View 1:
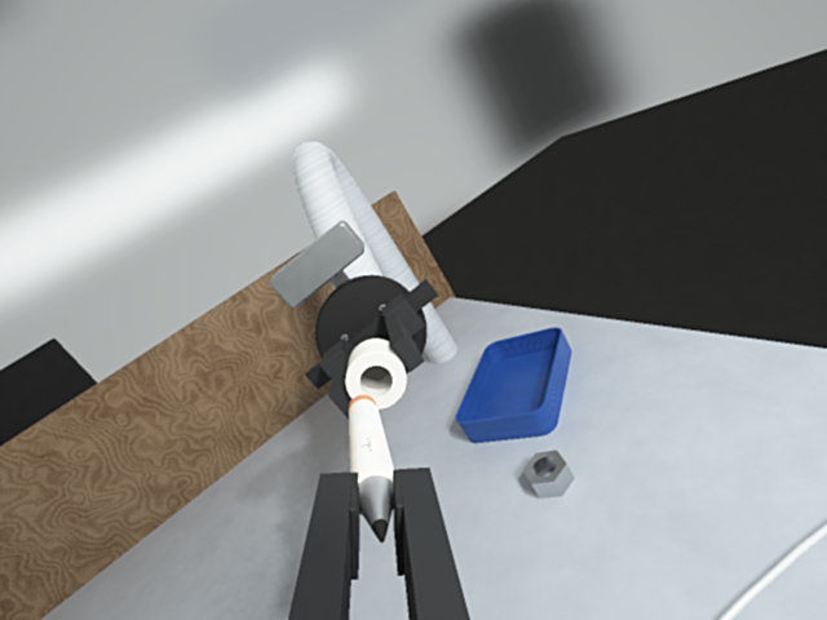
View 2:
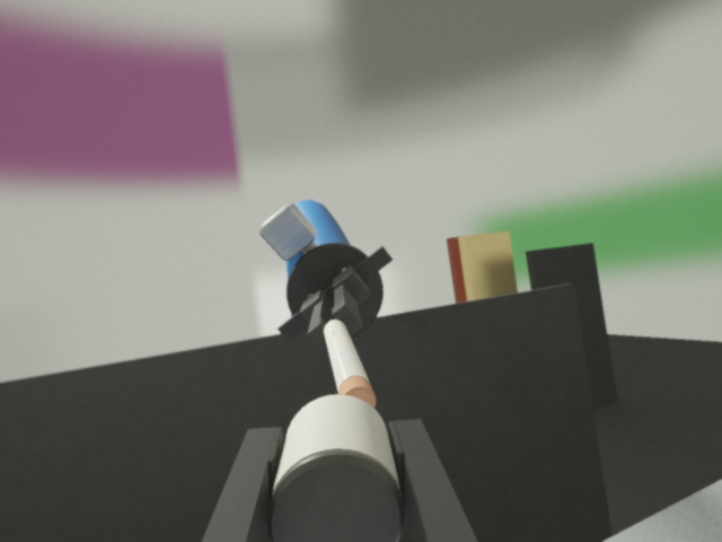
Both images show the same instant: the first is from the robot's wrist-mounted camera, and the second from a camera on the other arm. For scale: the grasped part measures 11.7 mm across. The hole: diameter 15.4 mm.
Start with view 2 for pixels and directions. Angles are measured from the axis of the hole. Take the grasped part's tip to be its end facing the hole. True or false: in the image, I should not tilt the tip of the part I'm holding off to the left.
False
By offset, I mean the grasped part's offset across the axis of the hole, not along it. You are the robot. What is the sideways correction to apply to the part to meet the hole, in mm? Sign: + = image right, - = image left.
-7.2 mm
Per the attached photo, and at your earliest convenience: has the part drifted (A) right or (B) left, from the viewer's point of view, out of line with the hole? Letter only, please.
A
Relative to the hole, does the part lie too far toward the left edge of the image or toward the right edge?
It lies too far toward the right edge.
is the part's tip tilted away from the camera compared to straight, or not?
yes
